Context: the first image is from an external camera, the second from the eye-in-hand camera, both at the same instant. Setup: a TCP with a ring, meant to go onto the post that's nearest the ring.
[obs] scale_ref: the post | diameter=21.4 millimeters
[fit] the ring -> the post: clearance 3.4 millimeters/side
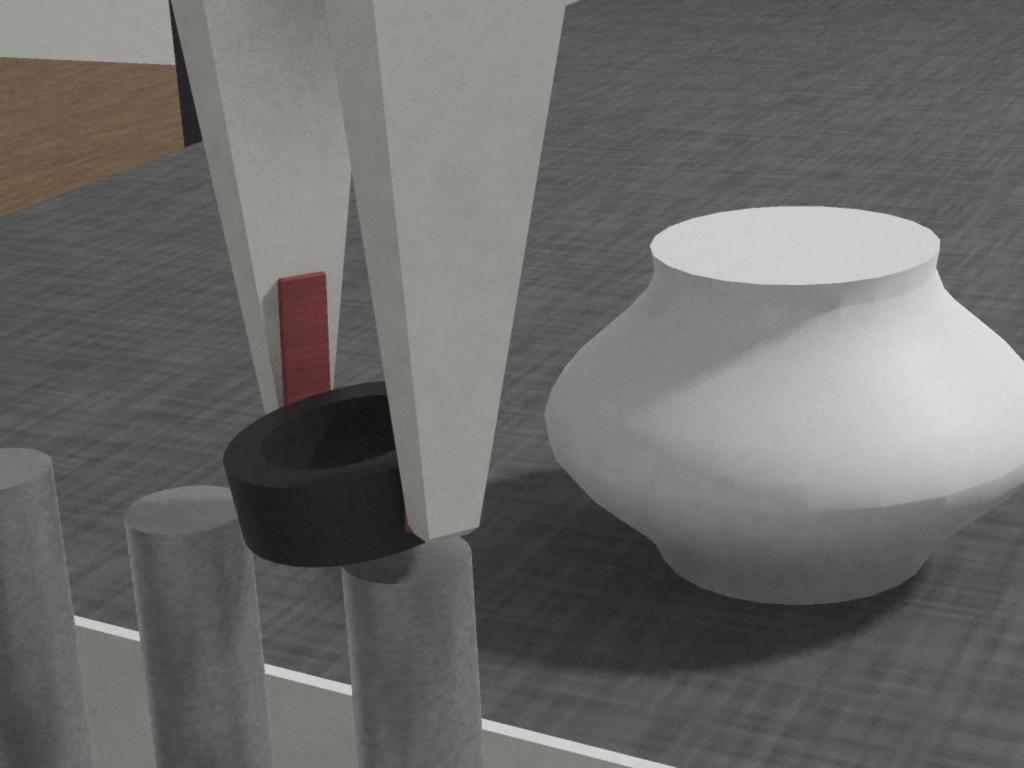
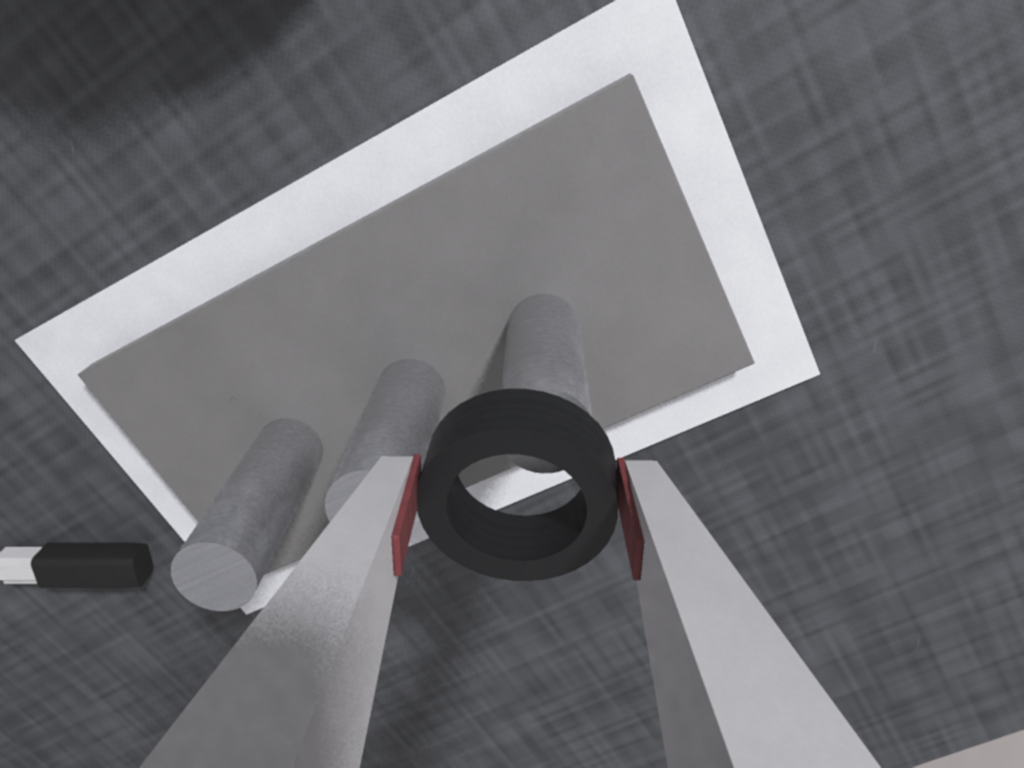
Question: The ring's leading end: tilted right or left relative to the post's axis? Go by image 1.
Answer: right
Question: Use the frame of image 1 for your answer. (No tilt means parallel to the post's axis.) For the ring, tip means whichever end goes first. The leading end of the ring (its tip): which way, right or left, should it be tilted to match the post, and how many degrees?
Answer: Left, 8°
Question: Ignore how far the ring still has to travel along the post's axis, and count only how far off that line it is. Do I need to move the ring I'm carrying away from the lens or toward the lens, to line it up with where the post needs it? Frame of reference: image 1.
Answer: I need to move it toward the lens.
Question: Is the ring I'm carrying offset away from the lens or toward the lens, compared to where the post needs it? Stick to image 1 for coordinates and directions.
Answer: It's offset away from the lens.
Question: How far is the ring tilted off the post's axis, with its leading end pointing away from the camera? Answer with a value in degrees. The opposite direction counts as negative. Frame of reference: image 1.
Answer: +1
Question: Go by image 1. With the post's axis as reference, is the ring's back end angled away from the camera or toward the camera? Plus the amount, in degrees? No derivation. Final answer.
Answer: toward, 1°
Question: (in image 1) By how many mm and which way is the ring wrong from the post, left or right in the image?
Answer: 6.0 mm left
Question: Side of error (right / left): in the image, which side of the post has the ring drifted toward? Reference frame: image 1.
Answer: Left
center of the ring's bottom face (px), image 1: (365, 507)
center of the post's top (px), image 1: (406, 555)
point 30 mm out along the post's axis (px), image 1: (393, 382)
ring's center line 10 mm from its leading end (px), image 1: (351, 452)
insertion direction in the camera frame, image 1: [0.05, 0.94, 0.34]
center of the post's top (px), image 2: (545, 432)
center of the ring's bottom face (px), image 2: (521, 466)
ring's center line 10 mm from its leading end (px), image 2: (517, 497)
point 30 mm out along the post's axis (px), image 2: (547, 510)
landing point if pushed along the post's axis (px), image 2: (521, 448)
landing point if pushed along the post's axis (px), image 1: (368, 551)
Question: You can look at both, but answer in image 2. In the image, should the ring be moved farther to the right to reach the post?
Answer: Yes
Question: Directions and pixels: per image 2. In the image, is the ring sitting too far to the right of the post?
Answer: No
